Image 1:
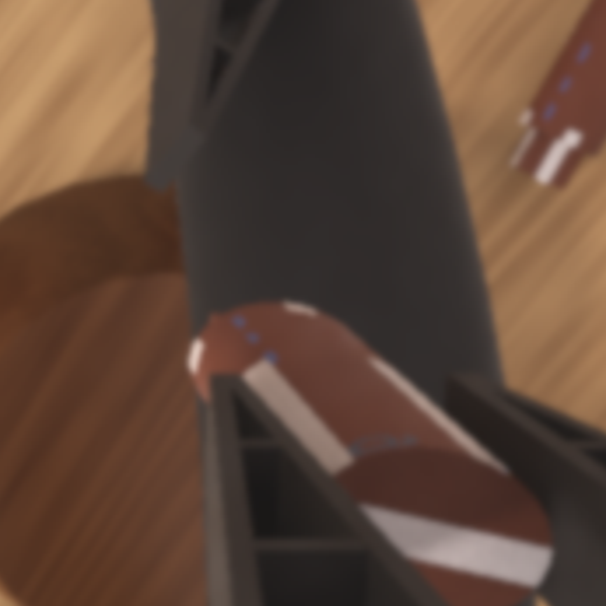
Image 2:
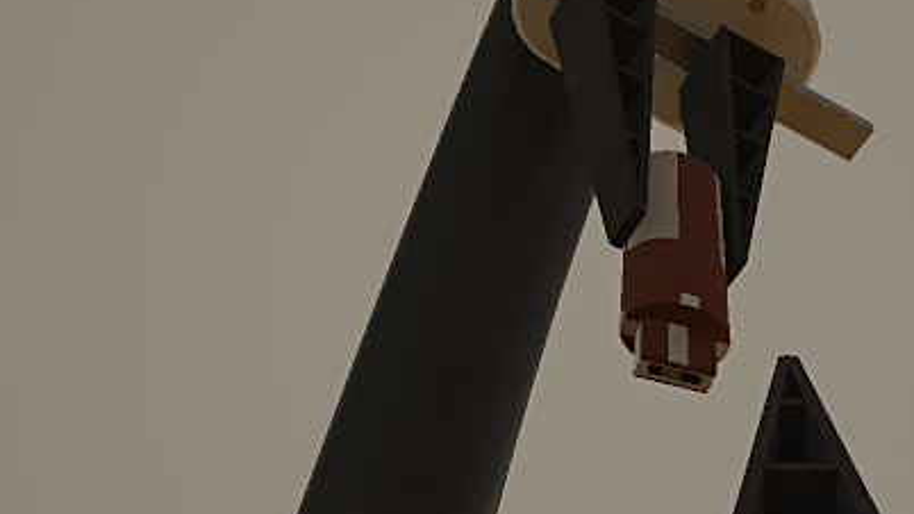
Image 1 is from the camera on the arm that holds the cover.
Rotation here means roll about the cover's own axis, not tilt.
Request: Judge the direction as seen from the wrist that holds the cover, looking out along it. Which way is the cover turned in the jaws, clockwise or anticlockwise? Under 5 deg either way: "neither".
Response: Clockwise
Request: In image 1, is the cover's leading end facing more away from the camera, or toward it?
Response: Away
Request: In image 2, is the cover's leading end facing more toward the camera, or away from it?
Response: Toward
